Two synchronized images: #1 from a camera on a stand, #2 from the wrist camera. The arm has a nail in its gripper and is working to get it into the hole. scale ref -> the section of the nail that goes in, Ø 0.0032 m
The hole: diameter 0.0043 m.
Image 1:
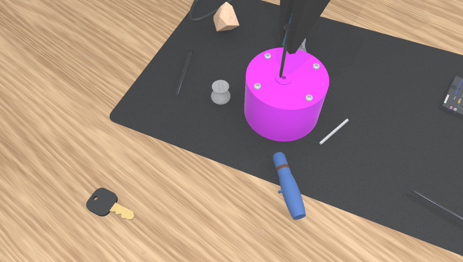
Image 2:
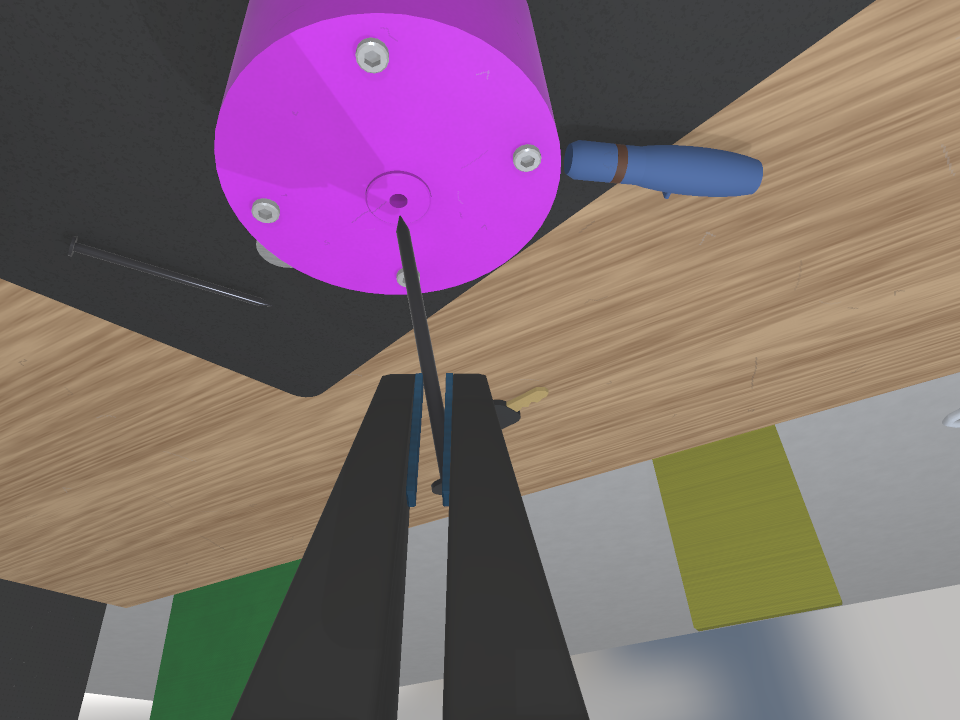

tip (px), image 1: (280, 77)
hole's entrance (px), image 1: (283, 77)
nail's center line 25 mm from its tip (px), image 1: (283, 61)
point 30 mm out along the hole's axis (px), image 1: (287, 54)
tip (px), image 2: (400, 216)
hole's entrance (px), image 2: (398, 201)
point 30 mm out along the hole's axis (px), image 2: (398, 296)
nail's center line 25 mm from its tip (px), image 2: (415, 298)
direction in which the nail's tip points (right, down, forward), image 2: [-0.20, -0.84, 0.50]
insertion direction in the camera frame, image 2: [-0.07, -0.81, 0.58]
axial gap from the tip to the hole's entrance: 1.0 mm
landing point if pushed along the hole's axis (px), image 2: (400, 213)
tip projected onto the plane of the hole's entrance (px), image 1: (280, 78)

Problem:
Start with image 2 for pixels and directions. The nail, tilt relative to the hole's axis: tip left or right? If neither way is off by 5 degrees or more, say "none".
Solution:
left

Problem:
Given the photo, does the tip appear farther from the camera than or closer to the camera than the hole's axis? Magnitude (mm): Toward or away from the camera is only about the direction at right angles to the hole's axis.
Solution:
3.8 mm farther

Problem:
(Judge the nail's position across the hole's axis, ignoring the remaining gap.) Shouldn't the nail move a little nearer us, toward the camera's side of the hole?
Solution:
Yes

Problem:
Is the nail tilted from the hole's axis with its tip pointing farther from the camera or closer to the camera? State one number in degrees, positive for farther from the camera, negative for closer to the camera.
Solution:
-4

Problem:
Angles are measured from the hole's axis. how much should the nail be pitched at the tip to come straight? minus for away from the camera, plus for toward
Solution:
-4°

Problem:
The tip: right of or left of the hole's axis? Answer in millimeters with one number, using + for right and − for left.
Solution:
0.4

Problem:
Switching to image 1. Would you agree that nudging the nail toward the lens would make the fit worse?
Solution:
Yes
